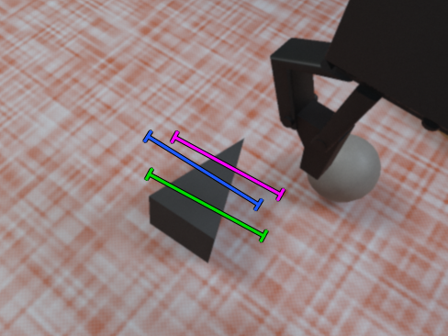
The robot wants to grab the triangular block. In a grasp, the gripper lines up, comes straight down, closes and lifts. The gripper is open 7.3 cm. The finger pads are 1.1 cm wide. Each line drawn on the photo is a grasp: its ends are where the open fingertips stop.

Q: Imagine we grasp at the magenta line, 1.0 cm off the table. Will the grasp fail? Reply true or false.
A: false
